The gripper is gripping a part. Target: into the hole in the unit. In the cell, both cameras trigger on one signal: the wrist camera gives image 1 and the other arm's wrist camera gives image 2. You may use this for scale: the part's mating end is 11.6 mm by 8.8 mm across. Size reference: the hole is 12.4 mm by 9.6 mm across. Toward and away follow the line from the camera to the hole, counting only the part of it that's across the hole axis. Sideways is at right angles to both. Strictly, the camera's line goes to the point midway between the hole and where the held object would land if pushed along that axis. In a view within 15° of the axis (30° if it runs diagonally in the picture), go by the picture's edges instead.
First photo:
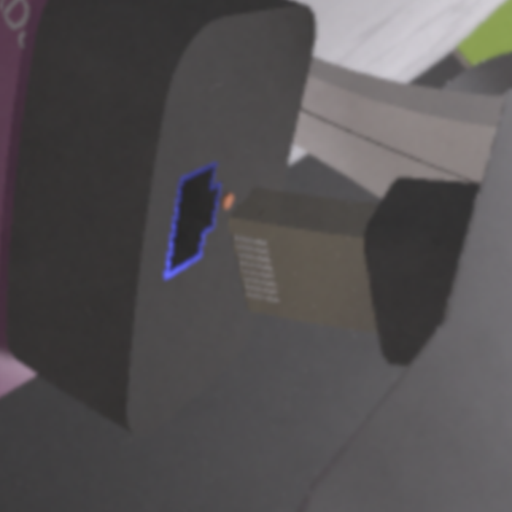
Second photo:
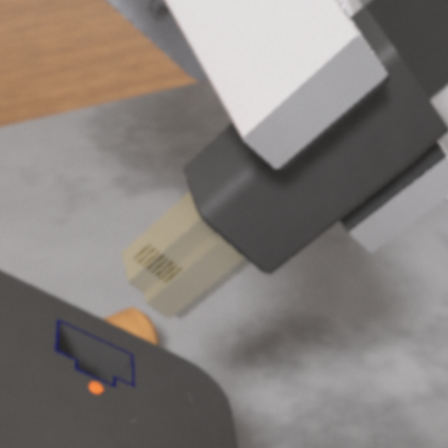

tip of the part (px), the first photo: [249, 249]
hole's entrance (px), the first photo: [190, 219]
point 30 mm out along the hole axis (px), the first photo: [438, 322]
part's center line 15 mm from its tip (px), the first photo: [388, 270]
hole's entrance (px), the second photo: [95, 353]
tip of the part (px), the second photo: [150, 287]
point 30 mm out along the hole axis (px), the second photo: [205, 188]
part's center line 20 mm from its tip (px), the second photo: [253, 200]
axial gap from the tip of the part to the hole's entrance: 10.5 mm
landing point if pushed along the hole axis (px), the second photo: [116, 337]
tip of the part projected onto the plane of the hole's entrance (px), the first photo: [164, 207]
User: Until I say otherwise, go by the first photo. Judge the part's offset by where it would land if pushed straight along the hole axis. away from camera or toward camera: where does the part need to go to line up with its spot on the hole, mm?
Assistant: away from camera, 7.5 mm
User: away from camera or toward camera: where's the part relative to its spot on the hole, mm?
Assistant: toward camera, 7.5 mm
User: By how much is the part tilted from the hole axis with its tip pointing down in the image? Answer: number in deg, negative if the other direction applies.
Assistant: 14
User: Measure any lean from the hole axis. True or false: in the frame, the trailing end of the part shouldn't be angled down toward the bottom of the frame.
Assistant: False
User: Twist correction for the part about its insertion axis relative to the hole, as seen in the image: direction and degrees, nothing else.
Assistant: clockwise 12°
